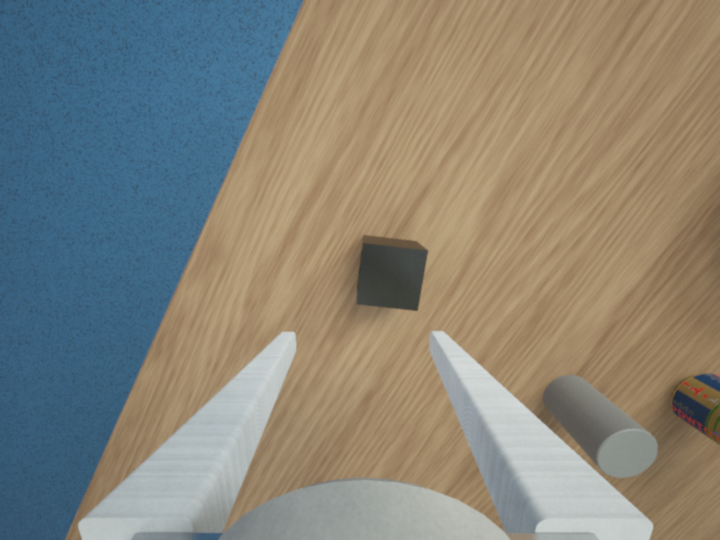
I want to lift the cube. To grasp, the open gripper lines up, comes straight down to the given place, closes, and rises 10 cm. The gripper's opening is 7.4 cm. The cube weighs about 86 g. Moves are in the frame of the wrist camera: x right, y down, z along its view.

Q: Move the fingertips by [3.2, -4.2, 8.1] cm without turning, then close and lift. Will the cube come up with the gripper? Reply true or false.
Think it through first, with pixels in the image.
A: Open fingertips: [355, 266] and [444, 266]
Their height above the table: 1.1 cm
Way in: clear.
The fingers overlap it by 3.5 cm from their tips.
Width at the pads: 4.6 cm
Once gripped, the pads press on it head-on.
Weight: about 86 g
Center of mass: [388, 270], 0.1 cm horizontally from the middle of where it's gripped
The pads can hold that.
Answer: true

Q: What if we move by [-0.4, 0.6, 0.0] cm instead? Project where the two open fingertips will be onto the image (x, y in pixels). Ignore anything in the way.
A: [288, 352] and [422, 352]

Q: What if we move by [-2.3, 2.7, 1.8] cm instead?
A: [264, 377] and [384, 376]

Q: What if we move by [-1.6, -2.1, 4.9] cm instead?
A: [287, 296] and [390, 295]

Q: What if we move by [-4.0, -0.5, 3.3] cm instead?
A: [246, 322] and [357, 321]
